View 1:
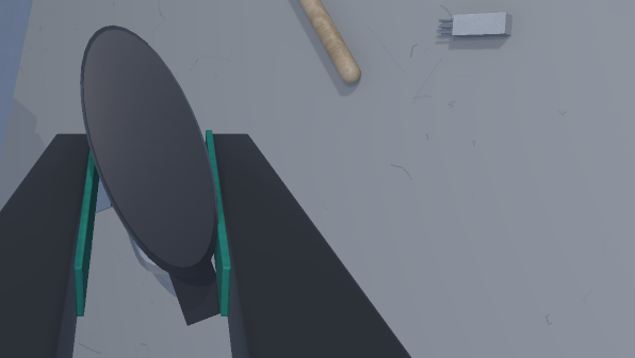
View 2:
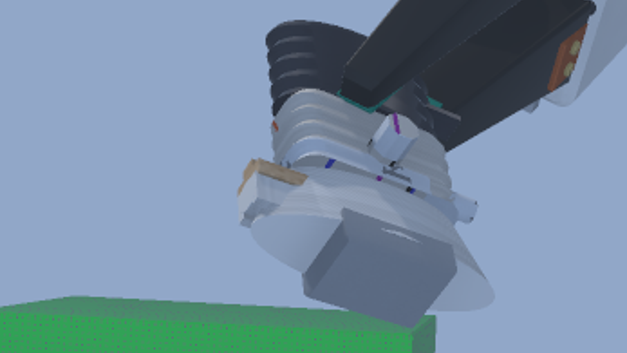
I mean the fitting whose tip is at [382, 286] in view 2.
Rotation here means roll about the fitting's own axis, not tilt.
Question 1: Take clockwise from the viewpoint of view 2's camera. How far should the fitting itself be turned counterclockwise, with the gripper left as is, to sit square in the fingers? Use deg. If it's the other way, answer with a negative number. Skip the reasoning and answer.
19.9
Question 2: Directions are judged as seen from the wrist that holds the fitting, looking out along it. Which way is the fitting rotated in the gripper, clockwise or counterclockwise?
counterclockwise
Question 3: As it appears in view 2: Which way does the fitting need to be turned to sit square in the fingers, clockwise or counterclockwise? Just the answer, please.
counterclockwise
